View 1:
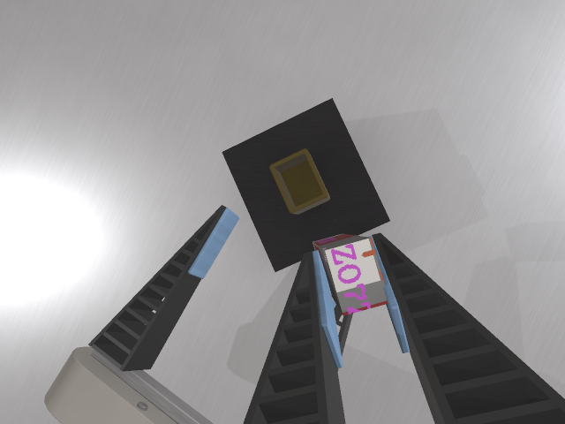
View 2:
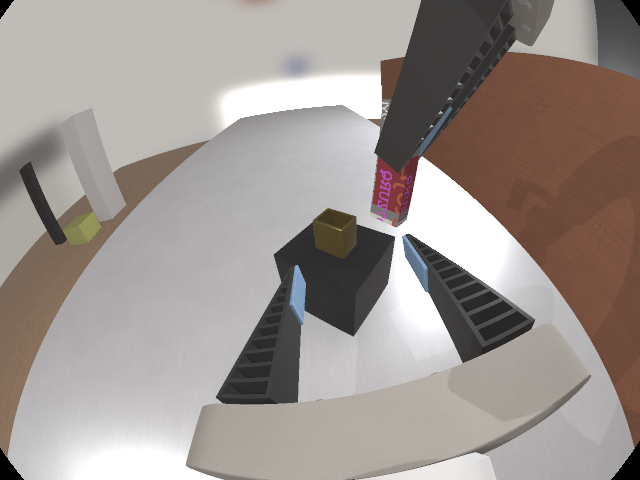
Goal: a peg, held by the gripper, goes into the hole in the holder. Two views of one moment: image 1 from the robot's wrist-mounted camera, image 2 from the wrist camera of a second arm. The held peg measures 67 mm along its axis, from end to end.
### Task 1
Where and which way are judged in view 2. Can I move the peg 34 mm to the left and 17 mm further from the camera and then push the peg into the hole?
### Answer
Not yet. Swing the peg's tail end 6° to the left and 5° nearer to the camera, pivoting on its tip. Roll it 9° anticlockwise, as seen from its tail end. Then make that move, and guide it straight in.
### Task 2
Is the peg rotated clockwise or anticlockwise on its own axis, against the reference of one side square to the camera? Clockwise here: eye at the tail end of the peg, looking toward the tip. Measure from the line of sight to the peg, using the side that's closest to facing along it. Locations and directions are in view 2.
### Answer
clockwise
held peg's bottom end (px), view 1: (333, 258)
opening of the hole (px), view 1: (298, 180)
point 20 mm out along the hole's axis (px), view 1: (293, 176)
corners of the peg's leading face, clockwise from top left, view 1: (312, 241), (342, 233), (354, 275), (324, 283)
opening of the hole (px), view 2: (334, 218)
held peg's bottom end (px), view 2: (388, 217)
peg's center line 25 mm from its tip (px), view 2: (395, 178)
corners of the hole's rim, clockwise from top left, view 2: (315, 219), (328, 209), (353, 216), (341, 228)
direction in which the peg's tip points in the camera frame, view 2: [-0.02, 0.84, 0.54]
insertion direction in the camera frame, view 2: [0.09, 0.80, 0.60]
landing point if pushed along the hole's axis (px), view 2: (386, 234)
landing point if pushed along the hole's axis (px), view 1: (334, 256)
